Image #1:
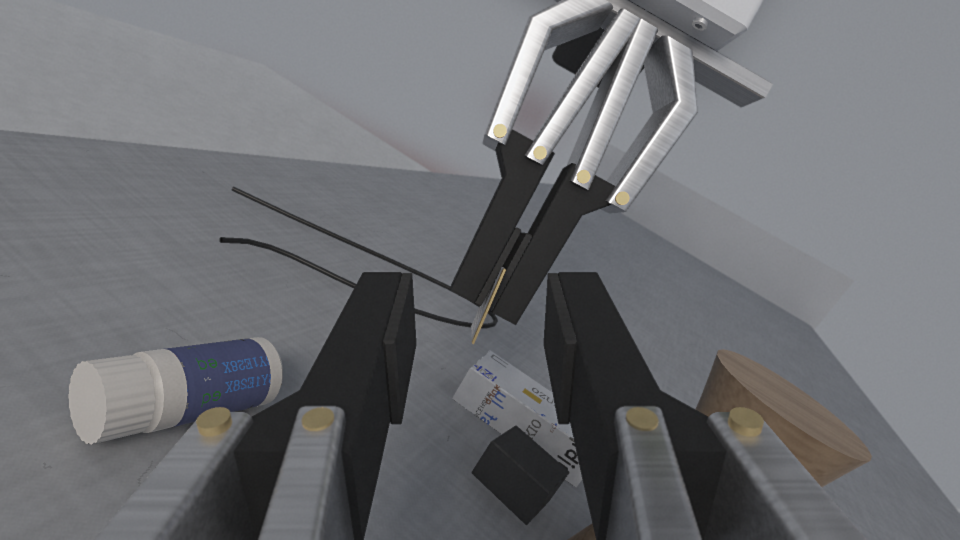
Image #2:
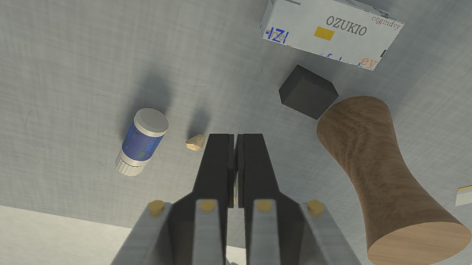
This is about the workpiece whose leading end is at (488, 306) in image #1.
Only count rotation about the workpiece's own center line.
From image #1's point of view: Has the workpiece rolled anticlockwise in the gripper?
yes
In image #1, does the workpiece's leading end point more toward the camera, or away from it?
toward
